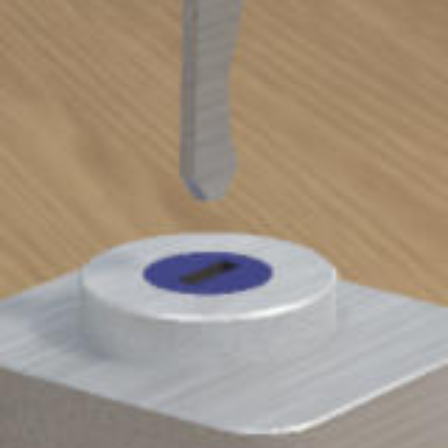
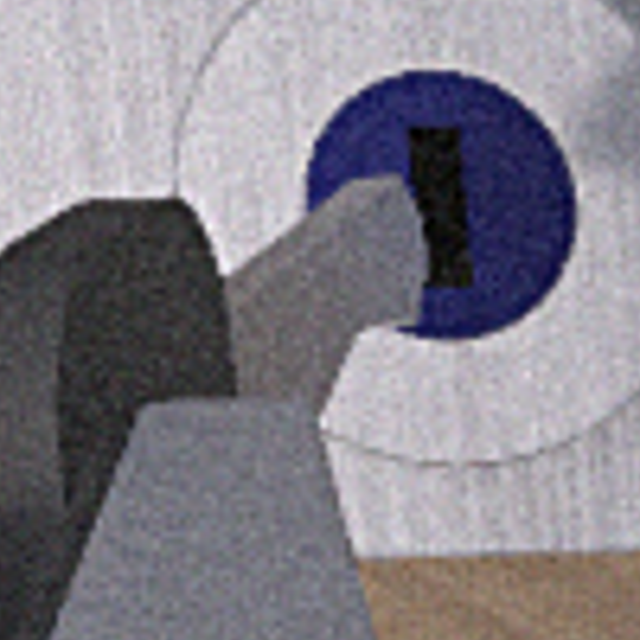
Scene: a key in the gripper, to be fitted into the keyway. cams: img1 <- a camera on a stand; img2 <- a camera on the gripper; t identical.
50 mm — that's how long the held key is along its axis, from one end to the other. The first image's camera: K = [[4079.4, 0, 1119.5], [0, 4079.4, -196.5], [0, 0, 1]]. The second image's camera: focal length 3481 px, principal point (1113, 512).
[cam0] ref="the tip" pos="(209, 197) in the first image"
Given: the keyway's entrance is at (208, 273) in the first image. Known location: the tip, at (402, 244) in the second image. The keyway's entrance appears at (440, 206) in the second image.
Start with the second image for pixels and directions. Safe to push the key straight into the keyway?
Yes. It's lined up and straight, so slide it straight in.
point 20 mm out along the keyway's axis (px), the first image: (211, 89)
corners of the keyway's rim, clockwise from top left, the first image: (173, 280), (223, 260), (242, 265), (193, 286)
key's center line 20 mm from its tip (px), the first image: (213, 13)
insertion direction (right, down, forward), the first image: [-0.07, 0.97, 0.22]
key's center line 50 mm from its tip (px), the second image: (30, 567)
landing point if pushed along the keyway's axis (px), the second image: (442, 209)
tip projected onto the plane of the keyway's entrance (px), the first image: (208, 272)
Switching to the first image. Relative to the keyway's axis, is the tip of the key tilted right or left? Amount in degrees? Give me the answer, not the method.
0°
